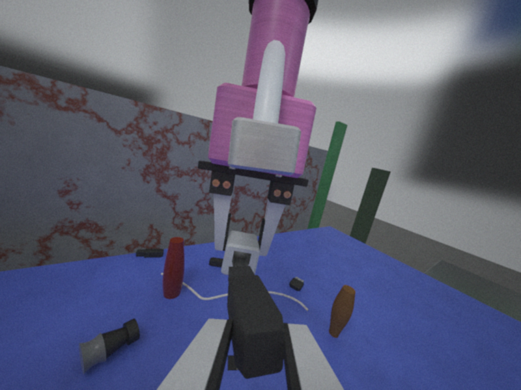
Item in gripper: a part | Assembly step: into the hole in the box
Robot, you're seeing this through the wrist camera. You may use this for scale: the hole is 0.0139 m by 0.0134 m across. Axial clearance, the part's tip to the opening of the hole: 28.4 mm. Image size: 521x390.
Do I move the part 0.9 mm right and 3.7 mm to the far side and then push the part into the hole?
Not yet. Swing the part's rear end 9° left and 8° to the far side, pivoting on its tip. Roll it 8° clockwise, as seen from its rear end. Then make that move, and guide it straight in.
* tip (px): (238, 277)
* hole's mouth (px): (240, 260)
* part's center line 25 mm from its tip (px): (246, 299)
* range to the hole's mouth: 15.0 cm
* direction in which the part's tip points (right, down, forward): [-0.25, 0.01, 0.97]
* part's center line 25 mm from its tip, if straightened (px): (237, 307)
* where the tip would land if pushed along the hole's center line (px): (239, 256)
